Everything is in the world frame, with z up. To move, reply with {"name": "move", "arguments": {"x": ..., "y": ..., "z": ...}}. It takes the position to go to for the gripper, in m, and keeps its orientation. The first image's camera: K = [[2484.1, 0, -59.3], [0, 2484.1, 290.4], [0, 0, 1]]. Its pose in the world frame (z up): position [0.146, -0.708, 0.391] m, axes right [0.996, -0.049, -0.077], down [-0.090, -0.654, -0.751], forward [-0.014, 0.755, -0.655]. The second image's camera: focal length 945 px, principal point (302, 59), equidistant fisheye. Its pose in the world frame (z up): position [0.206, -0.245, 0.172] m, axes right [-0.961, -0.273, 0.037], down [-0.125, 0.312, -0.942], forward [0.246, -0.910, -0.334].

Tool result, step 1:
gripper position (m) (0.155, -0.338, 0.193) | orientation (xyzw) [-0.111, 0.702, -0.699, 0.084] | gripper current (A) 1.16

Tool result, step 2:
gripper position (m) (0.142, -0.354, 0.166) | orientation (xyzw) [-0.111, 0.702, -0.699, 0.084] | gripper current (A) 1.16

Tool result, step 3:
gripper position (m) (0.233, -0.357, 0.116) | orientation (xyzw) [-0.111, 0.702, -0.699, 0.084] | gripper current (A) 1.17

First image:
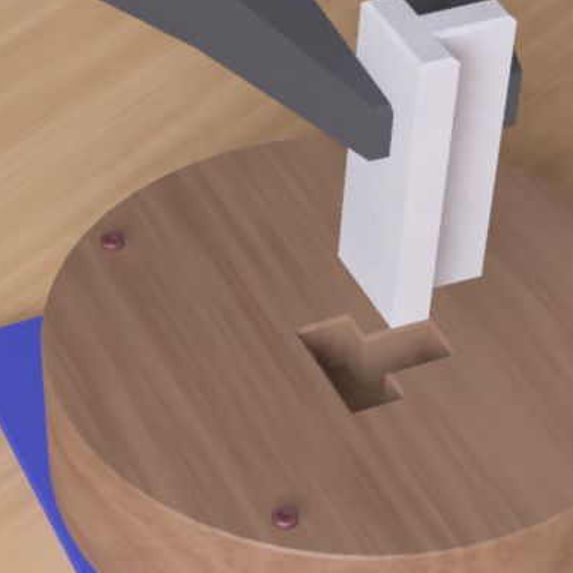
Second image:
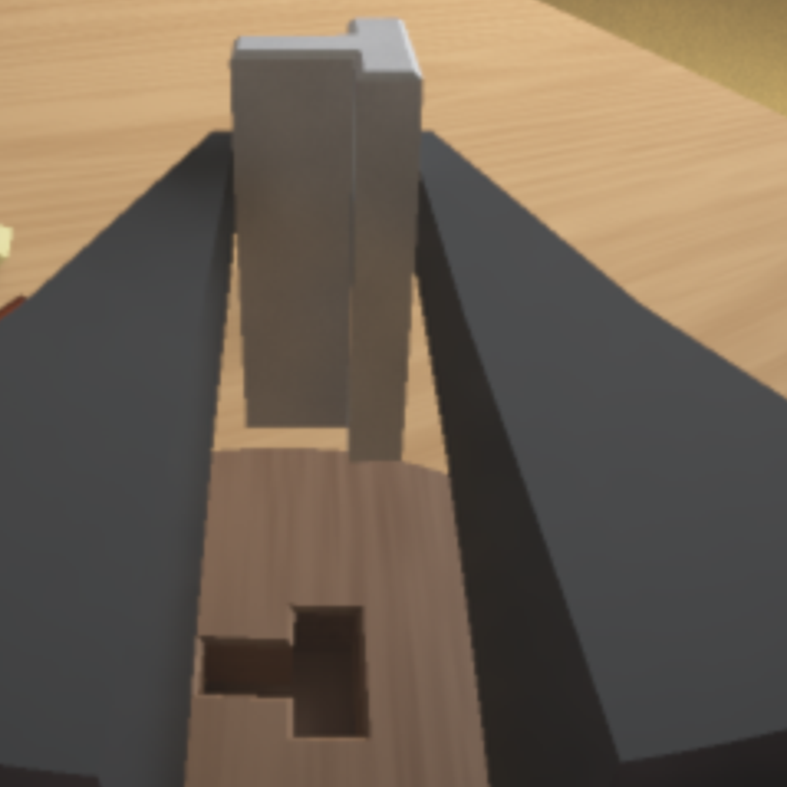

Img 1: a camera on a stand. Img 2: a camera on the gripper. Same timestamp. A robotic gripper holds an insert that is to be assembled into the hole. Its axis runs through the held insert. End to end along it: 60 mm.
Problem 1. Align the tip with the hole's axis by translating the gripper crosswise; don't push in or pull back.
{"name": "move", "arguments": {"x": 0.232, "y": -0.335, "z": 0.116}}
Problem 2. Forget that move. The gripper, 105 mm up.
{"name": "move", "arguments": {"x": 0.233, "y": -0.357, "z": 0.221}}
